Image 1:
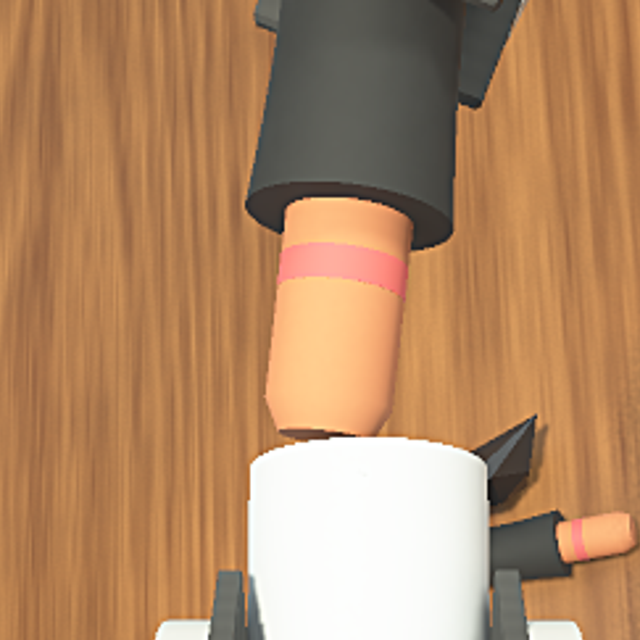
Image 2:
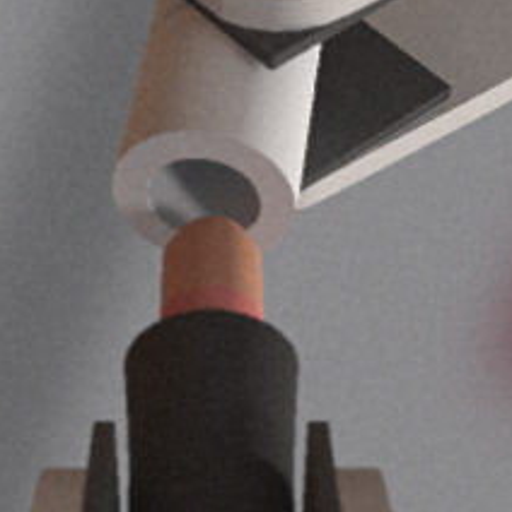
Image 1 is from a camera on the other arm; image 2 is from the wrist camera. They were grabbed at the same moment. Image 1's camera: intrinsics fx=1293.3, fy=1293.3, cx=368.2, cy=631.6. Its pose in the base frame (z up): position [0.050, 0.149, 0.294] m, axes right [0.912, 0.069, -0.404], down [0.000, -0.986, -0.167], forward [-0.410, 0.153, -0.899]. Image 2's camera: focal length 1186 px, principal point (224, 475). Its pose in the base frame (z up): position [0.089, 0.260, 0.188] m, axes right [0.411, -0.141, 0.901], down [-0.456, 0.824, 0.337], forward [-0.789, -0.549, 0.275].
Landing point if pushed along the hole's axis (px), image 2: (214, 225)
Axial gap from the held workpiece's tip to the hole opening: 2.4 mm
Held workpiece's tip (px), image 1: (325, 437)
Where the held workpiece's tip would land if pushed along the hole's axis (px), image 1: (324, 468)
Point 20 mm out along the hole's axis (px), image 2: (170, 369)

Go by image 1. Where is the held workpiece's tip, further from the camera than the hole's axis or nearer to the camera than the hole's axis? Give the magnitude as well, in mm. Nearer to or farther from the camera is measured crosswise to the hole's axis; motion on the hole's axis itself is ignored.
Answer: Nearer, 1.0 mm
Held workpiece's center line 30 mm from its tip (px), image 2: (211, 493)
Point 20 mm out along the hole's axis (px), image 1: (368, 223)
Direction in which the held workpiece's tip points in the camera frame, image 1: [-0.11, 0.99, -0.01]
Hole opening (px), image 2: (203, 200)
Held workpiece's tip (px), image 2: (211, 243)

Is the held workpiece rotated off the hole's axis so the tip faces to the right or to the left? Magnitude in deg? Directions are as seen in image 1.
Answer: Left, 6 deg

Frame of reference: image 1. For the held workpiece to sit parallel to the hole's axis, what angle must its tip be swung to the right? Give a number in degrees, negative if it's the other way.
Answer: +6
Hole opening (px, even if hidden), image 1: (368, 472)

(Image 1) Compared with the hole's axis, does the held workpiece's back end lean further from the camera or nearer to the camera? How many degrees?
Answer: Nearer, 8 deg

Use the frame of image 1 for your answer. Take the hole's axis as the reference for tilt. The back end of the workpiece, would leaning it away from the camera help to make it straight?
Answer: Yes
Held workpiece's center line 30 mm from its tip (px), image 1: (369, 40)
